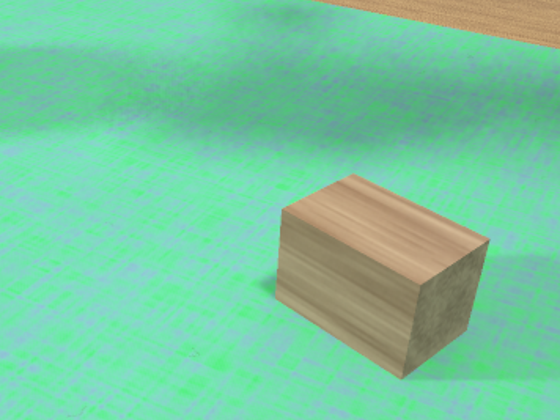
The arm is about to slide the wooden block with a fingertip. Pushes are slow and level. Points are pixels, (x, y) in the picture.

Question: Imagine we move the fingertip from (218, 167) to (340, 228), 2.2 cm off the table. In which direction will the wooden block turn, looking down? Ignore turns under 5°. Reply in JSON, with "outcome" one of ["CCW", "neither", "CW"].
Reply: {"outcome": "neither"}

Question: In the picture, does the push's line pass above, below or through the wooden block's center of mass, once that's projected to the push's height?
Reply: Through it

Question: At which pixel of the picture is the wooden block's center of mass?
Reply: (375, 270)
